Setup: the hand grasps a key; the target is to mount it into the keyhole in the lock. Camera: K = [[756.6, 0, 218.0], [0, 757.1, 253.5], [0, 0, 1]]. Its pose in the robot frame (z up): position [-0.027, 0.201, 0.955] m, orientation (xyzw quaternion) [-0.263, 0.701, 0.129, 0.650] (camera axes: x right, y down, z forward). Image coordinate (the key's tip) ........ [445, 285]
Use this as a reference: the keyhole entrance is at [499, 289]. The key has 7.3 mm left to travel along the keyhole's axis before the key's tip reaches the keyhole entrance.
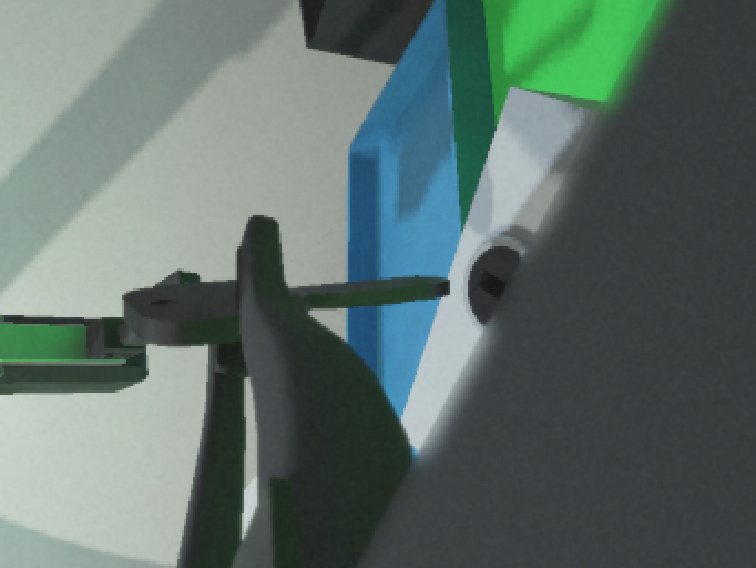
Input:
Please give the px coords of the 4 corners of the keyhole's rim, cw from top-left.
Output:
[483, 269], [523, 293], [516, 311], [477, 286]

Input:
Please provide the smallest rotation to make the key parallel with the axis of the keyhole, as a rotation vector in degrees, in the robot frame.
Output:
[9, -3, 3]

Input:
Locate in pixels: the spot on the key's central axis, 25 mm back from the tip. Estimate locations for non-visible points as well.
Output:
[311, 299]

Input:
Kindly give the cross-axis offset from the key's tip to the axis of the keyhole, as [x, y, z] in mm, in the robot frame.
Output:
[-4.0, -2.4, -1.6]

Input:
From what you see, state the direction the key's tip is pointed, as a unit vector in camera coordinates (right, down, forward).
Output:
[0.95, -0.07, 0.30]

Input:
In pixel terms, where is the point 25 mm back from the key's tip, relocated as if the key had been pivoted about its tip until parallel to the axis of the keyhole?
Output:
[321, 284]

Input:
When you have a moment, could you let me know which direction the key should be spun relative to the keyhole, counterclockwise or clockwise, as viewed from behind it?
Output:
Clockwise

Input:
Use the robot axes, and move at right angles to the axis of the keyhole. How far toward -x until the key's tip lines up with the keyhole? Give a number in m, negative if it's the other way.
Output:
+0.0040

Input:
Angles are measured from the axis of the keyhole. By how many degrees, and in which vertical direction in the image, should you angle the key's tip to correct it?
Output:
6° down

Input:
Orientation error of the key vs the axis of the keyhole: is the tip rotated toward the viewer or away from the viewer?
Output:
toward

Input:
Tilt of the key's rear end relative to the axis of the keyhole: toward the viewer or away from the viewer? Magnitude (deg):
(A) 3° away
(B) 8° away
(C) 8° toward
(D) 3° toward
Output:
B

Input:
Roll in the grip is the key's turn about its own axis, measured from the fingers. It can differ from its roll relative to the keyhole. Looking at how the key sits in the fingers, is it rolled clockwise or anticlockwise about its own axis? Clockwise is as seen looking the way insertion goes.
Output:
anticlockwise

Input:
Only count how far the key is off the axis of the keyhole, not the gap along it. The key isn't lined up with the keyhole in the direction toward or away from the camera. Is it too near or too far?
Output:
Too far

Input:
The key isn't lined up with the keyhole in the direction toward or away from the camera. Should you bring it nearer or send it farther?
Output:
Nearer
